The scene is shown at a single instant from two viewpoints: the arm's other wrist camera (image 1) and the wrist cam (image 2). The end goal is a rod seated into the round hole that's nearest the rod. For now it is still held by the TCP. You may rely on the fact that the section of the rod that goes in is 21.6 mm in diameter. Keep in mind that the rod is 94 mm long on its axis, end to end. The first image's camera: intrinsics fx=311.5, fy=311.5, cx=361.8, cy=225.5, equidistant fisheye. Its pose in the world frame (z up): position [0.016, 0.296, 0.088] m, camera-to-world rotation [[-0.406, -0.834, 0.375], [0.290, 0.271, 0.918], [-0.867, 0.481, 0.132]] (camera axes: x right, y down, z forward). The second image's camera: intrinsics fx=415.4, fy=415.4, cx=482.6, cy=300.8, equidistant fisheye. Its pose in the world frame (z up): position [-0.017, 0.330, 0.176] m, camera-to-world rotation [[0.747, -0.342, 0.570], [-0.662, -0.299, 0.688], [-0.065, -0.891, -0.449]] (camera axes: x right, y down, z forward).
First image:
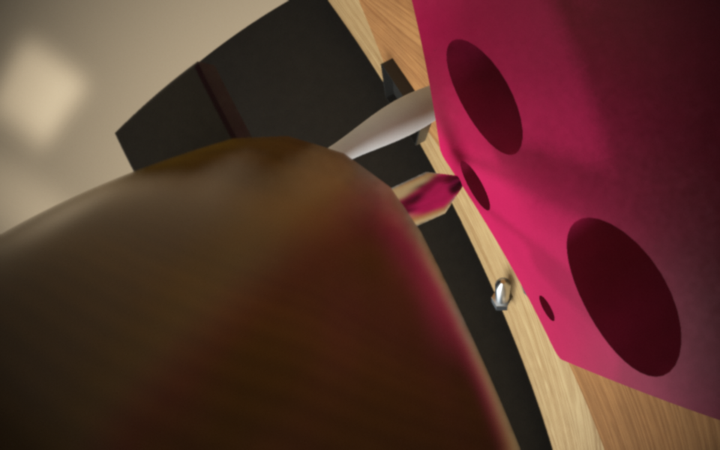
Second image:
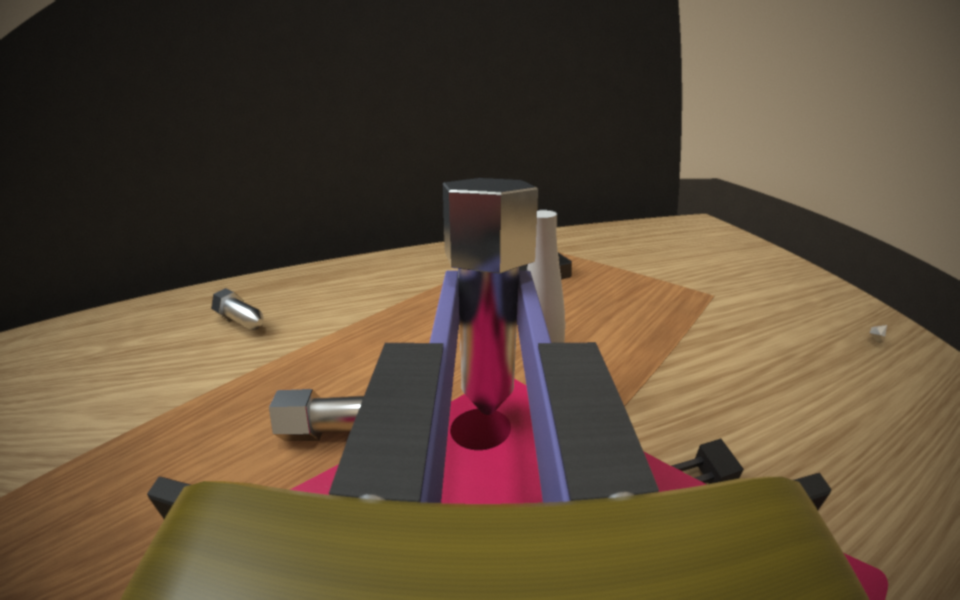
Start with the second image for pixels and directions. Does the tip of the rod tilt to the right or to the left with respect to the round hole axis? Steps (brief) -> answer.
Tip at (487, 410)
50 mm back along its center line: (488, 304)
If it were straight, that would be at (479, 307)
The difference has a component of 9.1 px to the right
At about 2.72 px/mm, that's 9.1 / 2.72 = 3.3 mm
Its tail end leans asin(3.3 / 50) = 4° that way, so its tip points to the left
Final answer: left

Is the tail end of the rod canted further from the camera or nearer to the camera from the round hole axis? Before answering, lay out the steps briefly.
Tip at (487, 410)
50 mm back along its center line: (488, 304)
If it were straight, that would be at (479, 307)
The difference has a component of 1.8 px further from the camera
At about 1.25 px/mm, that's 1.8 / 1.25 = 1.4 mm
Its tail end leans asin(1.4 / 50) = 2° that way, so its tip points nearer to the camera
Final answer: further

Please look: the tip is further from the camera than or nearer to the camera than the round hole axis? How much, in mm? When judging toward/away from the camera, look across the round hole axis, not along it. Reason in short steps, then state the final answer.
The second image: tip at (487, 410), round hole at (480, 428)
The first image: tip at (459, 181), round hole at (475, 185)
Let g be the gap along the axis, d the offset away from the second image's camera, and s the offset to the right in the second image
s ≈ 3.7 mm
In the second image it looks 7.5 mm out along the axis: 0.72 g + 0.7 d - 0.01 s = 7.5
In the first image it looks 5.6 mm out along the axis: 0.97 g + 0.23 d - 0.08 s = 5.6
Solving: g = 4.7 mm, d = 6.0 mm
Final answer: 6.0 mm further

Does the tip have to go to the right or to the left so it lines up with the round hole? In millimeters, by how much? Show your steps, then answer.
Tip at (487, 410), round hole at (480, 428)
Gap along the axis ≈ 4.6 mm
Pushed straight in, it lands at (488, 417)
Its miss has a component of 8.6 px to the right
Scale that way ≈ 2.32 px/mm
Offset = 8.6 / 2.32 = 3.7 mm
Final answer: 3.7 mm left

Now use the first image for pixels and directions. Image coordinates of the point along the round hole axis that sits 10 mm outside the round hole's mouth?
(457, 196)

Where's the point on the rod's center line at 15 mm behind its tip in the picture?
(431, 194)

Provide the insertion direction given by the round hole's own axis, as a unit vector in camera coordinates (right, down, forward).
[0.87, -0.48, -0.13]

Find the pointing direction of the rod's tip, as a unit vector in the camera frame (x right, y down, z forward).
[0.90, -0.42, -0.14]

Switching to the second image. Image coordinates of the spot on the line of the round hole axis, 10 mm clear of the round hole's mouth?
(478, 411)

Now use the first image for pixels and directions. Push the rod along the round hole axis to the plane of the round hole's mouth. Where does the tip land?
(467, 176)

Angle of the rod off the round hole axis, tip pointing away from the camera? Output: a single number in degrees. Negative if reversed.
0
